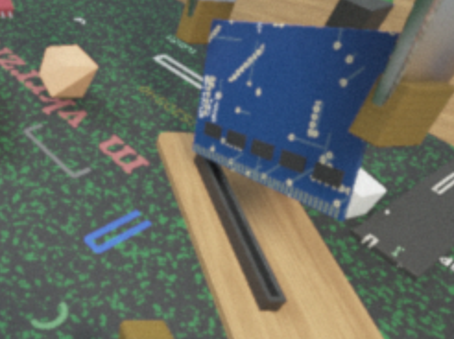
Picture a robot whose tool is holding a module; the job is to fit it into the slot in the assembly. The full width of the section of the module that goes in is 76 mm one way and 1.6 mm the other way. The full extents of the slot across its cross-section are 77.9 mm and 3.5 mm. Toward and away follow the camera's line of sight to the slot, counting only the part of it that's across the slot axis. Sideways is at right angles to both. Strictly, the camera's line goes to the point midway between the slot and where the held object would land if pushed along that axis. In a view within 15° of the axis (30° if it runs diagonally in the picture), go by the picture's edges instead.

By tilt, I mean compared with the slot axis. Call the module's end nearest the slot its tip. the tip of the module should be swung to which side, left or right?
left
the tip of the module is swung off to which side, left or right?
right
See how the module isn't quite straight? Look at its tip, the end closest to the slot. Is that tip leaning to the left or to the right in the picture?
Right
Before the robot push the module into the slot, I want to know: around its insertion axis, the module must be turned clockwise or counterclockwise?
Clockwise
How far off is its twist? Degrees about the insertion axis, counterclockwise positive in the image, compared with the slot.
+13
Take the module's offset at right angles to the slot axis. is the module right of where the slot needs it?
no
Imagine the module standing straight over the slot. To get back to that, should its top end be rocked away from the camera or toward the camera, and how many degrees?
Toward the camera, 15 degrees.
